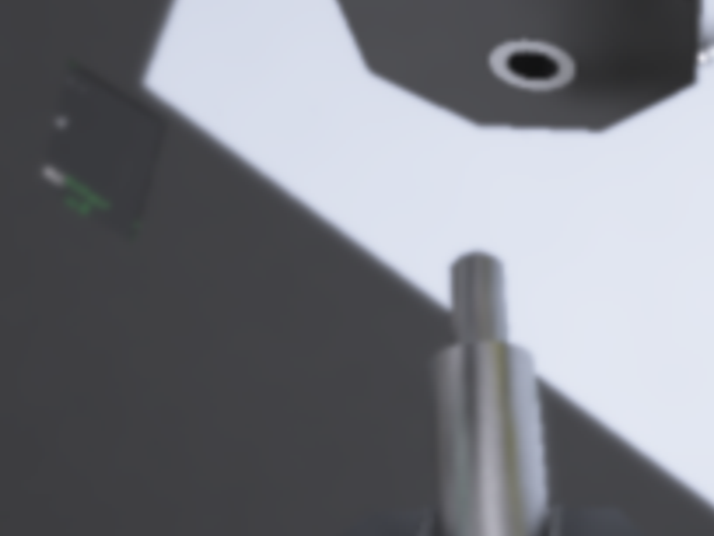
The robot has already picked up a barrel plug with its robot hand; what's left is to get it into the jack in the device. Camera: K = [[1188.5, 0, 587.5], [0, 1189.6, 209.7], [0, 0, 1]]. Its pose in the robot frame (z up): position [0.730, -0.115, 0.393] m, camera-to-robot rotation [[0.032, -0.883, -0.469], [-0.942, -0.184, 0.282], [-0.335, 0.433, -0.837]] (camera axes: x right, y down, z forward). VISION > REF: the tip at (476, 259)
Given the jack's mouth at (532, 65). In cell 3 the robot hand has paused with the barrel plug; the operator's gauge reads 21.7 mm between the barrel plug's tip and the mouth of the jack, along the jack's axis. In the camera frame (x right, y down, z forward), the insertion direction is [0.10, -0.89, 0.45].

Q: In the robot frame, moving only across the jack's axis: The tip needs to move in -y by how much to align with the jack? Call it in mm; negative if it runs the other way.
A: 3
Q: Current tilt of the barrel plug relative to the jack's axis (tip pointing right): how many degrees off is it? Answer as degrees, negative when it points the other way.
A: -11
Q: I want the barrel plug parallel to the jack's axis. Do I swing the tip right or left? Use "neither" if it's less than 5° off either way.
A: Right
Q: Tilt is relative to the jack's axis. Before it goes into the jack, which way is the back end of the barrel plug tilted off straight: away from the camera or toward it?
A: The back end is tilted 4° toward the camera.
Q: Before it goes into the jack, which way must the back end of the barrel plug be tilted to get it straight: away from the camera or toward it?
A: The back end must be tilted 4° away from the camera.
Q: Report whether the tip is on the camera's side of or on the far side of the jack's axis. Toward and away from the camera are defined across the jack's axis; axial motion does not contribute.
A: Far side
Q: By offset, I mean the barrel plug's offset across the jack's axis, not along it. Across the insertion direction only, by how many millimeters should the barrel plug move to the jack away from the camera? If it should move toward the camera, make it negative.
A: -3 mm
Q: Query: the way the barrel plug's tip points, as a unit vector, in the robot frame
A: [0.54, 0.39, -0.75]
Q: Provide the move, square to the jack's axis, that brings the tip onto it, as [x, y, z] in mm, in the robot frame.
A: [2.2, -3.4, 0.7]
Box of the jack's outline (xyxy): [505, 49, 559, 80]
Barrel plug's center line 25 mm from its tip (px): (490, 507)
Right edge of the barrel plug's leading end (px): (495, 259)
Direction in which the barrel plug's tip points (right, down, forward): [-0.10, -0.87, 0.48]
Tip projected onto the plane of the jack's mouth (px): (505, 77)
